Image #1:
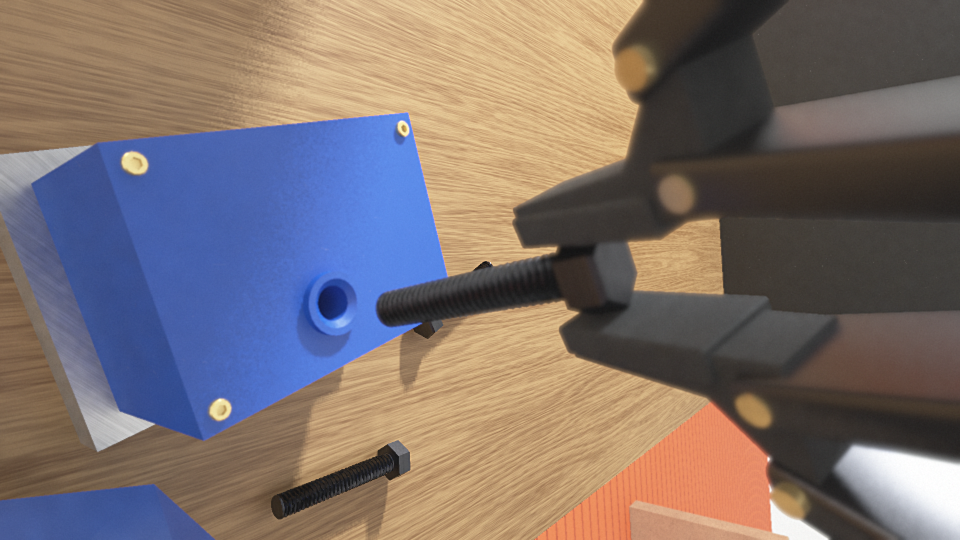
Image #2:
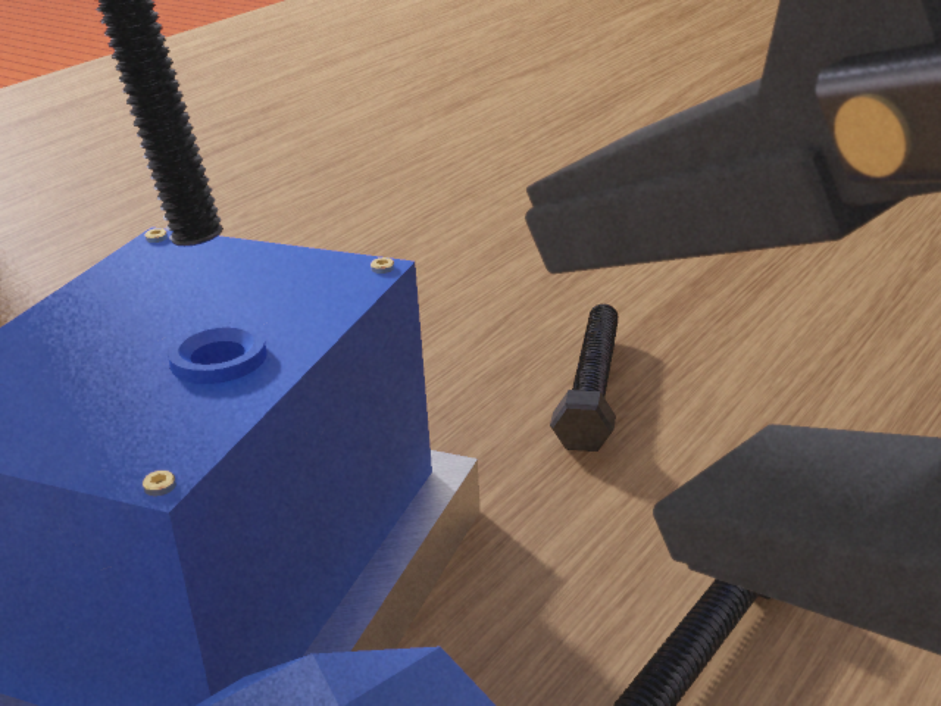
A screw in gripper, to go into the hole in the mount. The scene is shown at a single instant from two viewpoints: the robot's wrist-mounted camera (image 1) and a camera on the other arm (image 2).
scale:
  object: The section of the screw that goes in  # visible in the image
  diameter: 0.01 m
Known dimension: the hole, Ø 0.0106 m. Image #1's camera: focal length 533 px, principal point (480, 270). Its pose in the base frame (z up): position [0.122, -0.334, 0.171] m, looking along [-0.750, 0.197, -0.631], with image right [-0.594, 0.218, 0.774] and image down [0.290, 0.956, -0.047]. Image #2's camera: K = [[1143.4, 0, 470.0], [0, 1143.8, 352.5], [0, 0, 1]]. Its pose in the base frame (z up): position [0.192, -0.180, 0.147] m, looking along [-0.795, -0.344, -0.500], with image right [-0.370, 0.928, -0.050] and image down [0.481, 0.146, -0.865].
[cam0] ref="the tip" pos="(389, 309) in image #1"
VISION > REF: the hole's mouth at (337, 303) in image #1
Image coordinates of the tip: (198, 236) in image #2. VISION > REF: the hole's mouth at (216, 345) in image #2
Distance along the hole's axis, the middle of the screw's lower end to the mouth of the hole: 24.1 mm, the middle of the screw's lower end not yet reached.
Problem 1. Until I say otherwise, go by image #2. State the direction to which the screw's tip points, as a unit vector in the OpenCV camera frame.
[0.18, 0.87, 0.46]
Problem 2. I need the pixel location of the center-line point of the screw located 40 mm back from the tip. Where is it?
(129, 18)
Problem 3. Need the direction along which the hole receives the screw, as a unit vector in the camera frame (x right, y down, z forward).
[0.05, 0.86, 0.50]
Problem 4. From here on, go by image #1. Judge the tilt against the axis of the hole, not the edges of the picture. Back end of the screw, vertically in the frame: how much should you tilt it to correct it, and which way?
7°, down
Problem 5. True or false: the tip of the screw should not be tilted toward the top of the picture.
False
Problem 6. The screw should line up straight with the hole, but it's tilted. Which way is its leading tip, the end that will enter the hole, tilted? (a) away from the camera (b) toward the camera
a
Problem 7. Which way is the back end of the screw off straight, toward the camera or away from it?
Toward the camera, by 3°.
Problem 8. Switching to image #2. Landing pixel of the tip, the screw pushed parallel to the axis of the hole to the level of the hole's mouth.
(219, 349)
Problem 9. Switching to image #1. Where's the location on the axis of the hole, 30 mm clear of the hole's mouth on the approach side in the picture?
(407, 302)
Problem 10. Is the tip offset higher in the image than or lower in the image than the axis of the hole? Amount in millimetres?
lower, 2 mm
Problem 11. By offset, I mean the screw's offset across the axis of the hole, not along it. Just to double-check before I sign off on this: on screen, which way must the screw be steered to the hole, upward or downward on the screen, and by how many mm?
Upward, 2 mm
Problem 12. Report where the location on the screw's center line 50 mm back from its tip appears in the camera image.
(541, 279)
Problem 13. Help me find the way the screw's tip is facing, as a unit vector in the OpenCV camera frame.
[-0.73, 0.17, 0.66]
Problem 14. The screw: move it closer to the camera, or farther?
Farther
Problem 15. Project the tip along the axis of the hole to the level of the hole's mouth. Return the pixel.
(334, 309)
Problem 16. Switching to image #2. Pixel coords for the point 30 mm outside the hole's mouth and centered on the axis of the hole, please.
(189, 202)
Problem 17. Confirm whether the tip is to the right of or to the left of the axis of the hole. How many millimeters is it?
0 mm
